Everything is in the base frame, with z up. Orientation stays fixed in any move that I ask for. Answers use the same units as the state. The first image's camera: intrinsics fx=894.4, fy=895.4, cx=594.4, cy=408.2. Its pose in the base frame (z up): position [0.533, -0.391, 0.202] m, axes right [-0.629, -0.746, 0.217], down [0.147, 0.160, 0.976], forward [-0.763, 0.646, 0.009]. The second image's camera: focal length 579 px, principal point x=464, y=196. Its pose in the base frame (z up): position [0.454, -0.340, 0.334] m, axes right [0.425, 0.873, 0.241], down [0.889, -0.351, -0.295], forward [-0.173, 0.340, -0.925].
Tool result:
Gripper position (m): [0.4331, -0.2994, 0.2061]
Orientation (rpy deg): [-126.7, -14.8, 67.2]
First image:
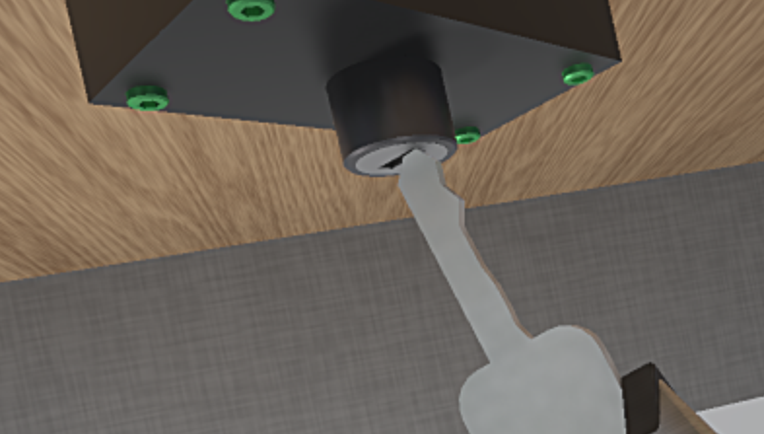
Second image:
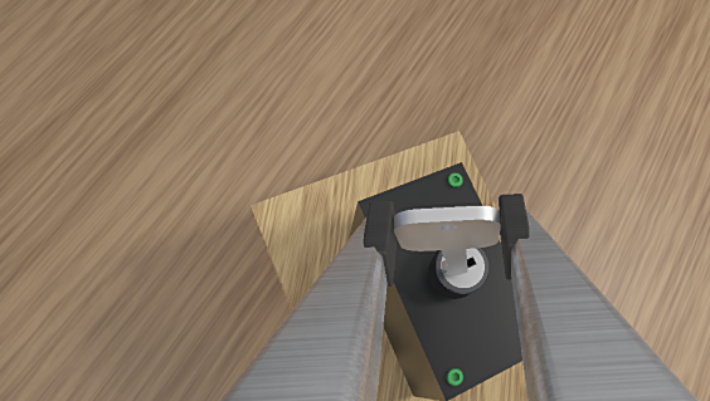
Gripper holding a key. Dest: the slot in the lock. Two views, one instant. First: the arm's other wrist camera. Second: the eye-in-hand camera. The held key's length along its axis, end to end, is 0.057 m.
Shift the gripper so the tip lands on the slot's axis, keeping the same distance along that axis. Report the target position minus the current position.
[-0.0007, 0.0034, 0.0000]
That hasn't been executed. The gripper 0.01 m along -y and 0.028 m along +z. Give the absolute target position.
[0.4331, -0.3094, 0.2341]
